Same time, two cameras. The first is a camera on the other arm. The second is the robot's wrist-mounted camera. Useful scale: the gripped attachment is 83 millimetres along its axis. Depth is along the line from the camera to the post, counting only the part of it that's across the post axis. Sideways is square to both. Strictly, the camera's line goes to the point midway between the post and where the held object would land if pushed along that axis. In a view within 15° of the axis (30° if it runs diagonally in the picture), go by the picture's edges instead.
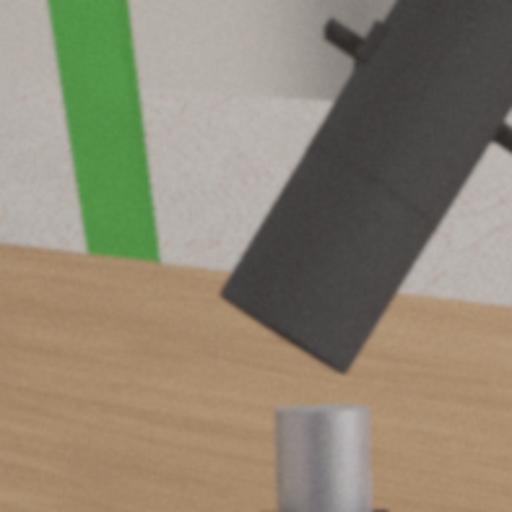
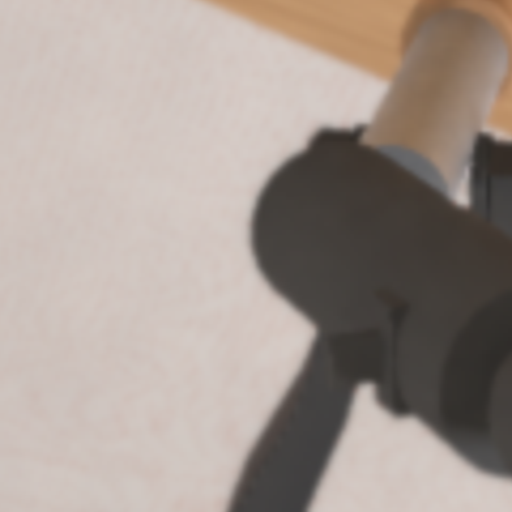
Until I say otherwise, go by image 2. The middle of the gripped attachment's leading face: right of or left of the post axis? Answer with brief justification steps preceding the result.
Leading end at (334, 226), post at (394, 198)
Gap along the axis ≈ 6.8 mm
Pushed straight on, it lands at (350, 195)
Its miss has a component of 41.1 px left
Scale that way ≈ 12.59 px/mm
Offset = 41.1 / 12.59 = 3.3 mm
Final answer: left

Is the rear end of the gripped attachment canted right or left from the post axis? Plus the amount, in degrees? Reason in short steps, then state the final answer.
Leading end at (334, 226)
30 mm back along its center line: (504, 358)
If it were straight, that would be at (248, 393)
The difference has a component of 214.4 px right
At about 15.07 px/mm, that's 214.4 / 15.07 = 14.2 mm
Its rear end leans asin(14.2 / 30) = 28° that way, so its leading end points left
Final answer: 28° right

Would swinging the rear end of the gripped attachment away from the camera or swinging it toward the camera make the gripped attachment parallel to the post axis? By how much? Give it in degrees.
19° away
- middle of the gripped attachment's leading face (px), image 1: (281, 336)
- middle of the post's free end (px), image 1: (321, 407)
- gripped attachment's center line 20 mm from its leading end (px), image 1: (395, 151)
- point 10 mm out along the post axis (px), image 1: (319, 301)
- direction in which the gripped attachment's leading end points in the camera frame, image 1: [-0.53, 0.84, 0.10]
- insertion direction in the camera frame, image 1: [0.02, 0.98, 0.19]
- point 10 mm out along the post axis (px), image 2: (373, 244)
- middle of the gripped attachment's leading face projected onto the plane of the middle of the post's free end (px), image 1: (283, 408)
